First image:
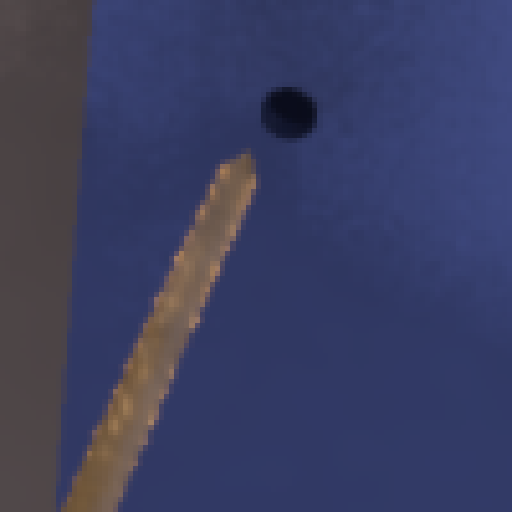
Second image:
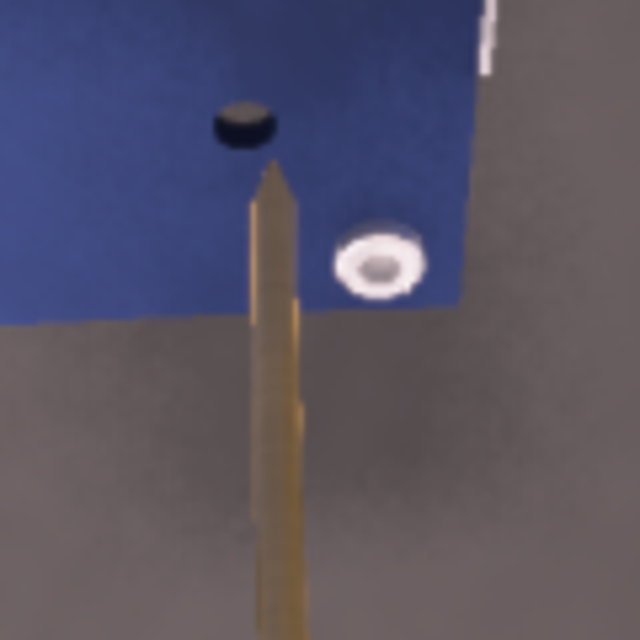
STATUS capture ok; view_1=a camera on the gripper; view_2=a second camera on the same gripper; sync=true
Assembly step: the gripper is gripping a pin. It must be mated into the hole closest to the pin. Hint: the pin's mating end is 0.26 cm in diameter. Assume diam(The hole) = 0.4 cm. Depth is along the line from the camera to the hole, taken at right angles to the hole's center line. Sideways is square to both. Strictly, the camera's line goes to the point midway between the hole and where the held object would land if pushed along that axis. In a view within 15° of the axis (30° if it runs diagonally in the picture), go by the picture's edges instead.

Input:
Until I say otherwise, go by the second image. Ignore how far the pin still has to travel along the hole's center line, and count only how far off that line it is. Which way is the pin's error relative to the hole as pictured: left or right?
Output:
Right
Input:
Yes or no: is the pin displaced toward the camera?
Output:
Yes
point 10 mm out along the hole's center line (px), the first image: [259, 181]
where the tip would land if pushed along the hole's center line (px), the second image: [272, 111]
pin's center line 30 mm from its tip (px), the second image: [280, 559]
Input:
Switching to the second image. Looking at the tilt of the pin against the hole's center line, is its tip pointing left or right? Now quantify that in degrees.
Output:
0°
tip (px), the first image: [248, 153]
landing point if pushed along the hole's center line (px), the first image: [262, 124]
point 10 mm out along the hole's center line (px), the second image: [244, 240]
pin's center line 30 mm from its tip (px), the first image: [137, 399]
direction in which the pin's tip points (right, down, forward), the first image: [0.14, -0.67, 0.73]
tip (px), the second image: [273, 161]
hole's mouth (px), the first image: [289, 114]
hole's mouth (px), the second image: [244, 126]
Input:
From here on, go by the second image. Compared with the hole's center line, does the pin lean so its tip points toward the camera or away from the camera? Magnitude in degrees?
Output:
0°
